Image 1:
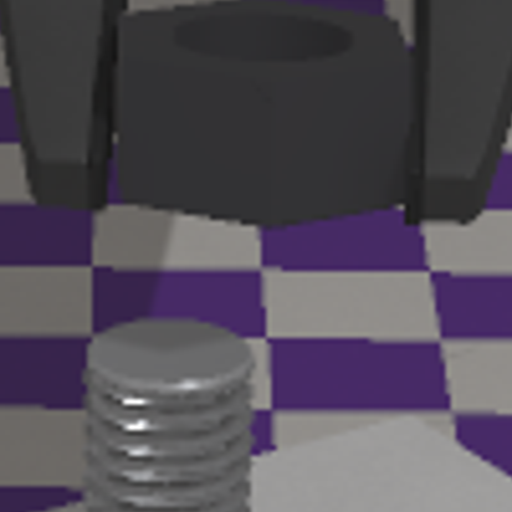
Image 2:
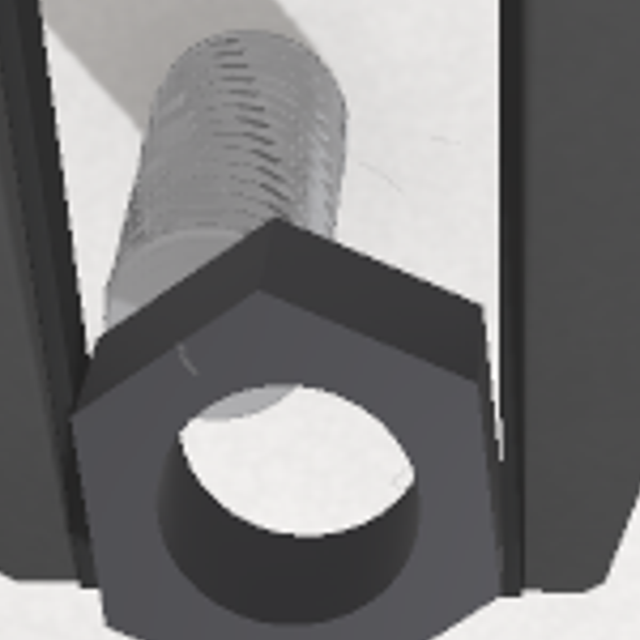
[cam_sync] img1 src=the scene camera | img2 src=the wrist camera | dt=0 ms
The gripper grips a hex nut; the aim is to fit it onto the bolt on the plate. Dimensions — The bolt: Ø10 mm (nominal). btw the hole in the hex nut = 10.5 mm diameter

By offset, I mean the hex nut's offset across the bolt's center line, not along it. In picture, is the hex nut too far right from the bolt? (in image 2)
Yes
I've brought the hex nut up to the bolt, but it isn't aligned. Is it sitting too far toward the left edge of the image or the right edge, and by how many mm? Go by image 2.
The right edge, 5 mm
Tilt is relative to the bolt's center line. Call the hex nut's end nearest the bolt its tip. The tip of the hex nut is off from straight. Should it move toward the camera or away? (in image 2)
toward
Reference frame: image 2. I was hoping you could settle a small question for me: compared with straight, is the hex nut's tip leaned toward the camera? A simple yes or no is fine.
No
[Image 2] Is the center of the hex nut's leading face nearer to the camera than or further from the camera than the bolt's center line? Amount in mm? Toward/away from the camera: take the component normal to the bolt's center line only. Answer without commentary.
Nearer, 2 mm
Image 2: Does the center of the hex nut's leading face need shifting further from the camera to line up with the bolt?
Yes
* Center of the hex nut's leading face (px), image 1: x=259, y=182
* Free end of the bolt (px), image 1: x=169, y=350
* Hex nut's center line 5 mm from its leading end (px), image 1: x=261, y=97
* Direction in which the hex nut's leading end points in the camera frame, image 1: [-0.05, 0.94, 0.34]
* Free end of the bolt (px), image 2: x=210, y=327
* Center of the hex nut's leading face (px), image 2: x=303, y=421
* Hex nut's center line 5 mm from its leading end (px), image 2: x=294, y=471
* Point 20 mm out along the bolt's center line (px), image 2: x=165, y=559
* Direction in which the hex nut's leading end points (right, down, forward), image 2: [0.03, -0.44, 0.90]
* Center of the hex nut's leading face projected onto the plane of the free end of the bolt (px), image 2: x=319, y=310
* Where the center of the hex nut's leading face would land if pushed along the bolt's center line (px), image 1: x=254, y=347
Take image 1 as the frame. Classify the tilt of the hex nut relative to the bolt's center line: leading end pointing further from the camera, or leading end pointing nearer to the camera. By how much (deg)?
Nearer, 5°
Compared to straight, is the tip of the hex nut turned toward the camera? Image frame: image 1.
Yes
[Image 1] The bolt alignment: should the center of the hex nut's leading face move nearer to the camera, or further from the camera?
Nearer
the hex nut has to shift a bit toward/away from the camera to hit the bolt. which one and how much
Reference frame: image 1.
toward, 1 mm
